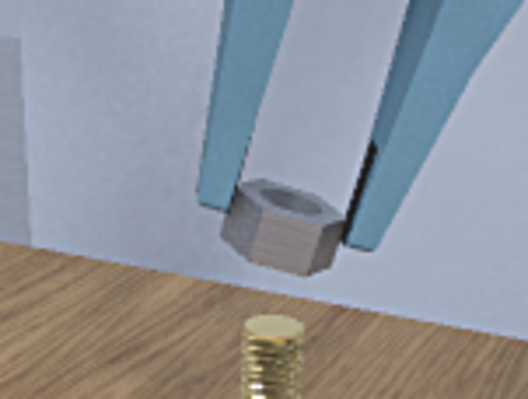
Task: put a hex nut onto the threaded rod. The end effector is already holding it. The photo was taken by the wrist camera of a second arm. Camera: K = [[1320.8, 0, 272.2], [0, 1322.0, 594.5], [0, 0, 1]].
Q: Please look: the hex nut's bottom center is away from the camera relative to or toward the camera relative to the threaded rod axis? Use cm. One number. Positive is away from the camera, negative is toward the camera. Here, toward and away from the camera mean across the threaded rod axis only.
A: 0.41

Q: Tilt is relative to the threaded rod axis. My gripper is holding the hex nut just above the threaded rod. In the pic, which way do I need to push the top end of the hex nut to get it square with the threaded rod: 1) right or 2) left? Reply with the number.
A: 2

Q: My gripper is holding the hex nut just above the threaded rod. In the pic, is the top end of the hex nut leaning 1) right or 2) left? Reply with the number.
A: 1

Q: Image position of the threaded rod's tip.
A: (273, 325)

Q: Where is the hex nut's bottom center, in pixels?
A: (275, 253)

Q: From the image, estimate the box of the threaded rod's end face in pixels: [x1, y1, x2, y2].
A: [244, 314, 303, 336]

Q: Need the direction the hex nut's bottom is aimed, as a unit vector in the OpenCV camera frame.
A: [-0.29, 0.80, 0.52]

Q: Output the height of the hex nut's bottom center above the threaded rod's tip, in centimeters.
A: 1.28 cm

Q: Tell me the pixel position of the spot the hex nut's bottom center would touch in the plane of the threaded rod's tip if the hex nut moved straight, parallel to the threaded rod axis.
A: (272, 317)
